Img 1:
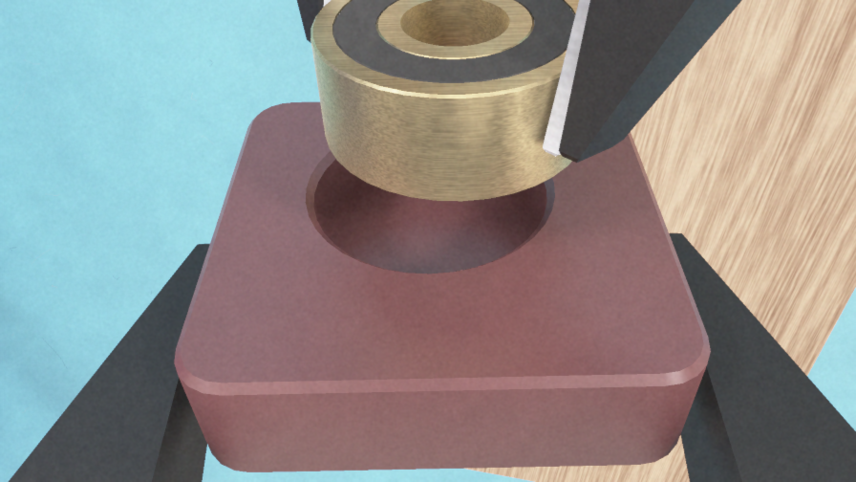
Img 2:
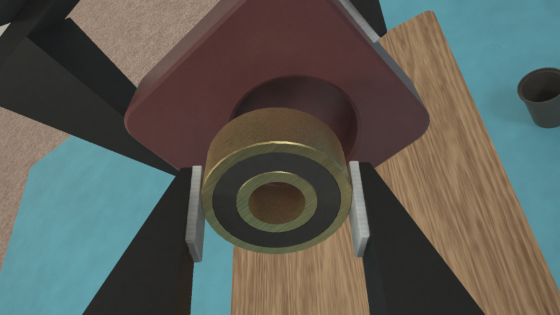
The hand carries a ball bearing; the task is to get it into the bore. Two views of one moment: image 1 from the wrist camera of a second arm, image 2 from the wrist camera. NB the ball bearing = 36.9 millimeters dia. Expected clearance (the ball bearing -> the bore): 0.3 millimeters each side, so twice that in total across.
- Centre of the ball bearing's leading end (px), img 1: [455, 118]
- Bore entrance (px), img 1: [429, 185]
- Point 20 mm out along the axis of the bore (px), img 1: [426, 74]
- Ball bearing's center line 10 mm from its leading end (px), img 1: [455, 54]
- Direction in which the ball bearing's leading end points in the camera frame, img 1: [0.03, 0.74, 0.67]
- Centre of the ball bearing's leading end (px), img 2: [275, 166]
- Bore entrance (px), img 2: [294, 135]
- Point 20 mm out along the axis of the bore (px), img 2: [298, 178]
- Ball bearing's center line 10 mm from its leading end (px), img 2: [276, 191]
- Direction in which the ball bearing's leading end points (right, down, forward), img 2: [-0.03, -0.60, 0.80]
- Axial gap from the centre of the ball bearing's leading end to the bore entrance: 15.3 mm
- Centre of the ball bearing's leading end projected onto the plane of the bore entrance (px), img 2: [275, 134]
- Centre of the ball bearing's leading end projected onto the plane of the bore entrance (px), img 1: [455, 202]
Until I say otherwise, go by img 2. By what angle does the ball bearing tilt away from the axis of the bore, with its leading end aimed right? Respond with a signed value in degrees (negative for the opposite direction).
0
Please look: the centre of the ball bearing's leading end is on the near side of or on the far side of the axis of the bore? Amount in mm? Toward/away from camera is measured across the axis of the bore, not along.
0.7 mm to the near side
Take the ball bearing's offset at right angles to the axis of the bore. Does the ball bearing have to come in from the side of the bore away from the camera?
No
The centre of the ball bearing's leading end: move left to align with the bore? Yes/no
No
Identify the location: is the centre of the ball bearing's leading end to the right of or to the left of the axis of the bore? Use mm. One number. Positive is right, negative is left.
-5.8
